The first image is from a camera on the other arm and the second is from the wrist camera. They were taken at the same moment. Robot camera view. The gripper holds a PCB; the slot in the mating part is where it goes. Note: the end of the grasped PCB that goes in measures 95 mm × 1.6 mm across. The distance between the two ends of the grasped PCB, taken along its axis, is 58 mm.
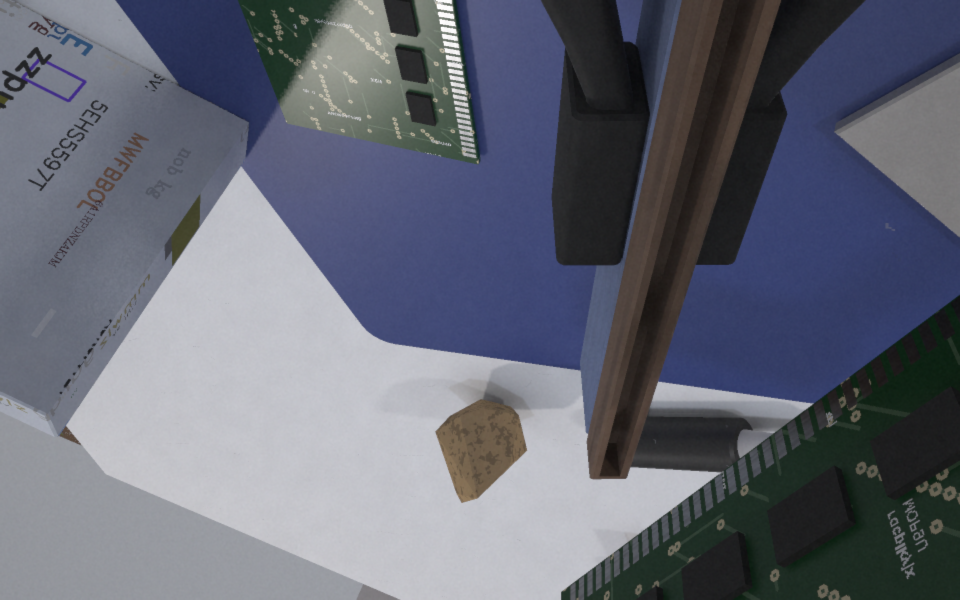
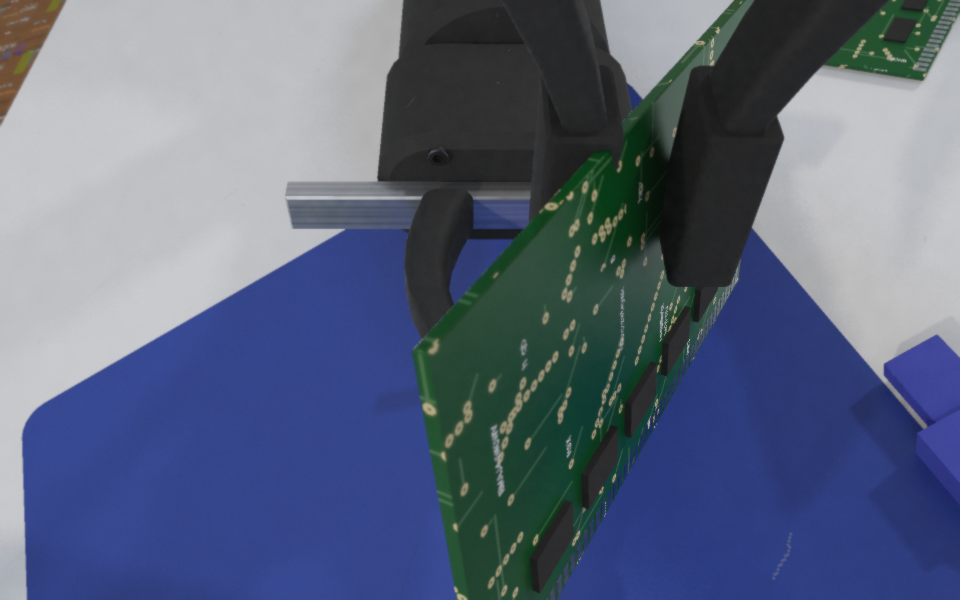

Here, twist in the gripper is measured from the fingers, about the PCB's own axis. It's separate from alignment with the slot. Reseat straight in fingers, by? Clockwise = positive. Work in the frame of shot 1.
-31°
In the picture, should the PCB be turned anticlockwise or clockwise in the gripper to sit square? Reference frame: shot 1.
anticlockwise
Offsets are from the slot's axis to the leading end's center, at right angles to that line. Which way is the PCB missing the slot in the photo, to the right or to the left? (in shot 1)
It's missing it to the right.
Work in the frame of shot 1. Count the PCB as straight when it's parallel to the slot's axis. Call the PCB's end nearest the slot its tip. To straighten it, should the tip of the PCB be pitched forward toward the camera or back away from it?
The tip should be pitched forward toward the camera.
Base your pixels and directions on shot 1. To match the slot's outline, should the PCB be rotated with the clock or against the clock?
against
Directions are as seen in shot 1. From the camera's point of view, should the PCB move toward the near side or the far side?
Toward the near side.
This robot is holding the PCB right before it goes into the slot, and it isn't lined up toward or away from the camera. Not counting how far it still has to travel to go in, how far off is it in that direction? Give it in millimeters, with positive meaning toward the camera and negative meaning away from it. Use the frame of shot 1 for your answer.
-6.7 mm
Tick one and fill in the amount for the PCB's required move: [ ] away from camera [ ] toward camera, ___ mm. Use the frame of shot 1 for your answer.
Toward camera, 6.7 mm
